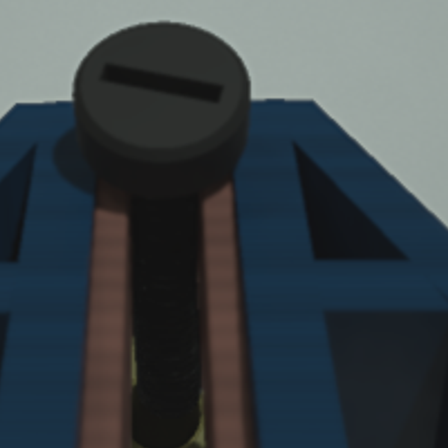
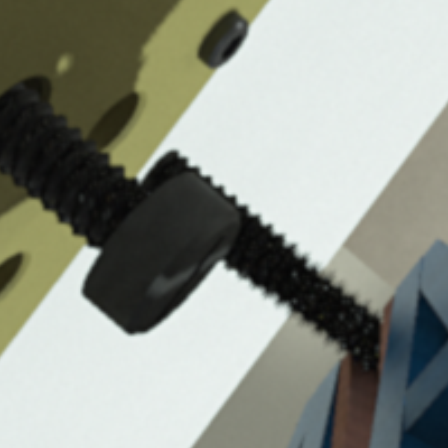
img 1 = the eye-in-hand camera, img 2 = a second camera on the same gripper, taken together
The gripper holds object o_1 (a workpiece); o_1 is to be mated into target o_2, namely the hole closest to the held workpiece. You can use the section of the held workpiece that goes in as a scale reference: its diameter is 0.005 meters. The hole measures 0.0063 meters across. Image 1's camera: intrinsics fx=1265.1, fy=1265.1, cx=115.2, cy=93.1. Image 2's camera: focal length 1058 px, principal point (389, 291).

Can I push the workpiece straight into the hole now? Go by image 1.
No. Swing the workpiece's tail end 3° toward the camera, pivoting on its tip. Move the workpiece 0.6 mm left. Then push it straight in.
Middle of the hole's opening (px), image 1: (161, 411)
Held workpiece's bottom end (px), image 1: (169, 390)
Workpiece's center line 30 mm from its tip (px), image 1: (163, 163)
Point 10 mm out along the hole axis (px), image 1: (162, 359)
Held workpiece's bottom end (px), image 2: (154, 173)
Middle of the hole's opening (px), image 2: (113, 128)
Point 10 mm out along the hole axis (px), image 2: (218, 218)
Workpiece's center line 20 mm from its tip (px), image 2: (374, 343)
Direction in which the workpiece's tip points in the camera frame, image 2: [-0.79, -0.61, 0.00]
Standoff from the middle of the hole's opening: 4.3 mm
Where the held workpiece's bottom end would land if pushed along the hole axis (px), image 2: (109, 135)
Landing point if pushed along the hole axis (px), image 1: (169, 411)
